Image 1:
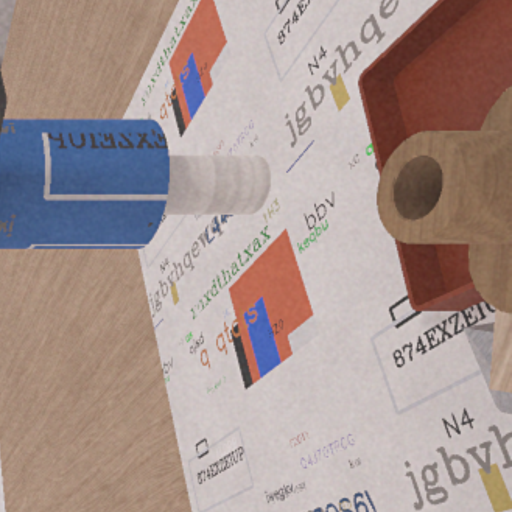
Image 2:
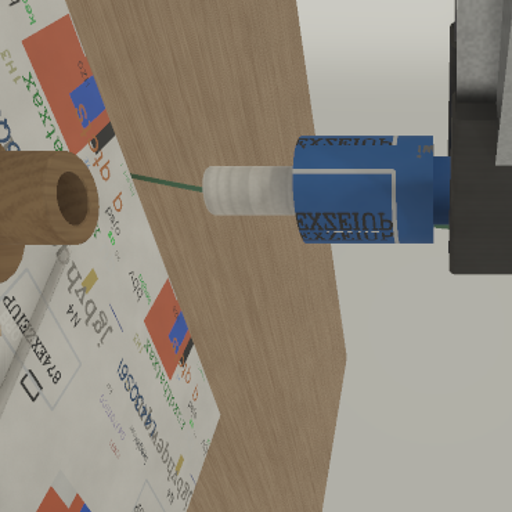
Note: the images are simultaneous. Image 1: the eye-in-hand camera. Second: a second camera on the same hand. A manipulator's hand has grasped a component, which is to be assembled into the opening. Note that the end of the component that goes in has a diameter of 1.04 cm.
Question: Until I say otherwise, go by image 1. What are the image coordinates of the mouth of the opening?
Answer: (415, 188)
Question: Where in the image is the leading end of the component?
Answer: (254, 185)
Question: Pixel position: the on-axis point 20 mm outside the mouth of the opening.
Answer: (304, 188)
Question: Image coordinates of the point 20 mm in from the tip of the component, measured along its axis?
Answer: (142, 185)
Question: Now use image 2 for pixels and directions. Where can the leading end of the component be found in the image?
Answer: (211, 190)
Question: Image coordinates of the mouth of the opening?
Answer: (74, 198)
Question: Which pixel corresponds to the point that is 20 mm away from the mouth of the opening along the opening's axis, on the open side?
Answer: (167, 198)
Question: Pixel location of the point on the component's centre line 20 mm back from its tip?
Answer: (304, 190)
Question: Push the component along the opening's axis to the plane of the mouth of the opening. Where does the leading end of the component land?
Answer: (72, 190)
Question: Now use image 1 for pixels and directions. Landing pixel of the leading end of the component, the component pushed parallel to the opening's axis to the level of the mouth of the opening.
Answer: (422, 185)
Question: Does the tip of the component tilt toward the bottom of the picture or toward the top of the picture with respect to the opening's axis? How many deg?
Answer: 0°
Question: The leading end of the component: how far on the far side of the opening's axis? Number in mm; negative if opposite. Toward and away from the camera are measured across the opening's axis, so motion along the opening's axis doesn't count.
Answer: -1.6
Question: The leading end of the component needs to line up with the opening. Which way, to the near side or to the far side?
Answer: Far side
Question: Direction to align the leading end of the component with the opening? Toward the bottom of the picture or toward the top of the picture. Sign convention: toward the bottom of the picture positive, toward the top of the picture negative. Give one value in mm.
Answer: 0.5
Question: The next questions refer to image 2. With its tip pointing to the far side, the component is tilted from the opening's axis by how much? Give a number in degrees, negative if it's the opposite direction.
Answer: 0
